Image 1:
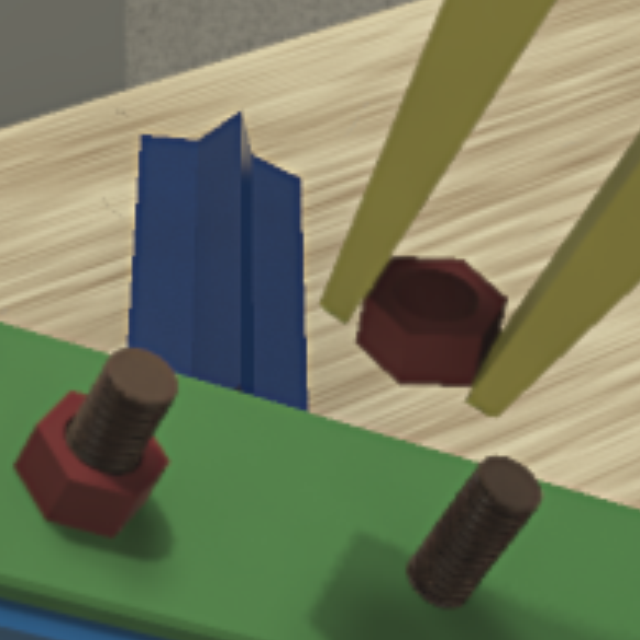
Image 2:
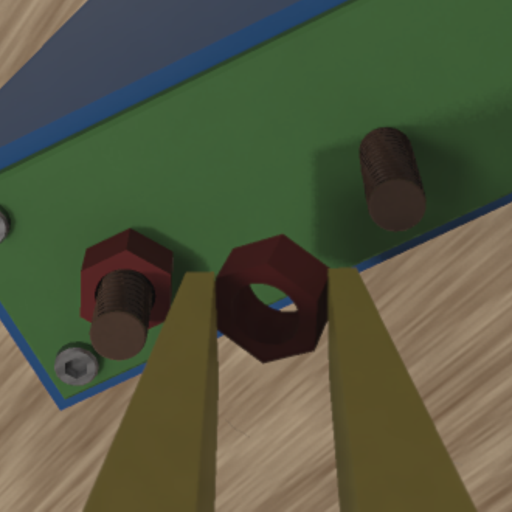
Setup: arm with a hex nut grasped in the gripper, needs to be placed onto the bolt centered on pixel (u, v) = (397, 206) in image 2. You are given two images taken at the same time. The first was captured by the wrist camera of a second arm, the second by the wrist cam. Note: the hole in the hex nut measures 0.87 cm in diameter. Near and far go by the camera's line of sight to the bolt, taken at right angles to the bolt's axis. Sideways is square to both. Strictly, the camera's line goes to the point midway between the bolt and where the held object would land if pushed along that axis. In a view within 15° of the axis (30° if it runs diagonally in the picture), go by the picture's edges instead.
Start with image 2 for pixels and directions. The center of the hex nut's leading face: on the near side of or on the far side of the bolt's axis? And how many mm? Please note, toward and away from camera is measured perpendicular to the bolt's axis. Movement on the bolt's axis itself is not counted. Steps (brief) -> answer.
Image 2: leading end at x=281, y=281, bolt at x=397, y=206
Image 1: leading end at x=426, y=347, bolt at x=512, y=481
Let g be the gap along the axis, d the offset away from image 2's camera, and s the offset to the right in image 2
s ≈ -16.1 mm
In image 2 it looks 6.1 mm out along the axis: 0.47 g + 0.88 d + 0.08 s = 6.1
In image 1 it looks 5.6 mm out along the axis: 0.81 g - 0.57 d + 0.14 s = 5.6
Solving: g = 11.3 mm, d = 2.3 mm
Answer: 2.3 mm to the far side

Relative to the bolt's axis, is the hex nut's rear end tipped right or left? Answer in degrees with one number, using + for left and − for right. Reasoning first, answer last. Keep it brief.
Leading end at x=281, y=281
10 mm back along its center line: x=256, y=330
If it were straight, that would be at x=283, y=326
The difference has a component of 27.2 px left
At about 8.47 px/mm, that's 27.2 / 8.47 = 3.2 mm
Its rear end leans asin(3.2 / 10) = 19° that way, so its leading end points right
Answer: 19

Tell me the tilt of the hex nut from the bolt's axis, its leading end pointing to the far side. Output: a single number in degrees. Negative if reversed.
-3
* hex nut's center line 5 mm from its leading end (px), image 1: x=433, y=309
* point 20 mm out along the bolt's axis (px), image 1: x=607, y=353
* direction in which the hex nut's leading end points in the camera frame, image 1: [-0.13, 0.81, 0.57]
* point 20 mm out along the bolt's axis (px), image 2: x=415, y=285
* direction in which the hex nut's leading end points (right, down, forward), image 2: [0.29, -0.36, 0.89]
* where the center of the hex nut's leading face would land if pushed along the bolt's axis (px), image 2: x=279, y=237
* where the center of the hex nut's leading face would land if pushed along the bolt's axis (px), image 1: x=376, y=420

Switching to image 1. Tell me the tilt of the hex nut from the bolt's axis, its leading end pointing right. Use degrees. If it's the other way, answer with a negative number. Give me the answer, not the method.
18

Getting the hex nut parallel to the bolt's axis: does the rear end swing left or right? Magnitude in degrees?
18 deg right

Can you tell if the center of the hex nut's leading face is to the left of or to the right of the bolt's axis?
left

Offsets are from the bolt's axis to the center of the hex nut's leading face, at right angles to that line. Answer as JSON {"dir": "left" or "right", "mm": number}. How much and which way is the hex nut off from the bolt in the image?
{"dir": "left", "mm": 15.3}
